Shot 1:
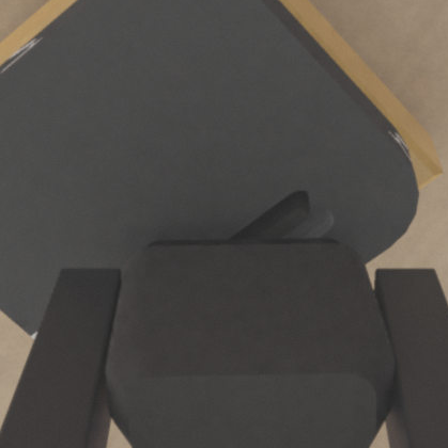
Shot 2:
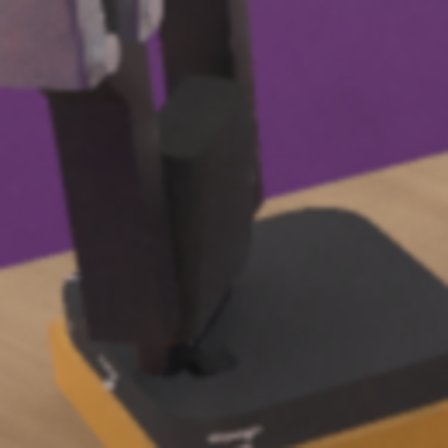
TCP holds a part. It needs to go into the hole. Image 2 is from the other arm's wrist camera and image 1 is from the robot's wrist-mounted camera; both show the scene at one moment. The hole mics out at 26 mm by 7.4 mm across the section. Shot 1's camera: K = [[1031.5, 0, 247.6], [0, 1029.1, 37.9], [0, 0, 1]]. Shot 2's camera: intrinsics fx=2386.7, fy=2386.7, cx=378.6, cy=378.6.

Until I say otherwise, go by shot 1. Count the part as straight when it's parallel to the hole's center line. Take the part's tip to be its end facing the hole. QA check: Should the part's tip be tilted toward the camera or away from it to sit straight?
The tip should be tilted 9° toward the camera.
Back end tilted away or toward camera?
toward
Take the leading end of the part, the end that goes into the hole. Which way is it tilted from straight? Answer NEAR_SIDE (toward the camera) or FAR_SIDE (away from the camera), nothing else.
FAR_SIDE
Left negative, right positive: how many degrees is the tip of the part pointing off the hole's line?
-2°
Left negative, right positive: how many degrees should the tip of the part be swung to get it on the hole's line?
2°
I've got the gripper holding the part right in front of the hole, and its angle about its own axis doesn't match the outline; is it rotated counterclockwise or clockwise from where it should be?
It's rotated 41° clockwise from where it should be.
